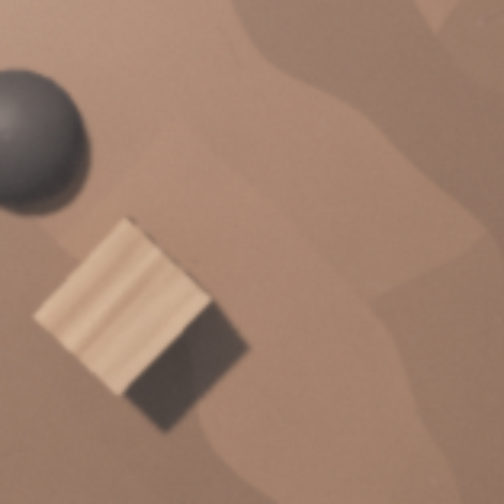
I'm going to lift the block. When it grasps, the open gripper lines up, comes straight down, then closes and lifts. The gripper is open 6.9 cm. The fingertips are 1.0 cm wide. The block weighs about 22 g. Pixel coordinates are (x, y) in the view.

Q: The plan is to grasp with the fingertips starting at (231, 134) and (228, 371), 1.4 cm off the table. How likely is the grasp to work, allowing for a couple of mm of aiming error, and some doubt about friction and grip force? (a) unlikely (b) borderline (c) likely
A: a
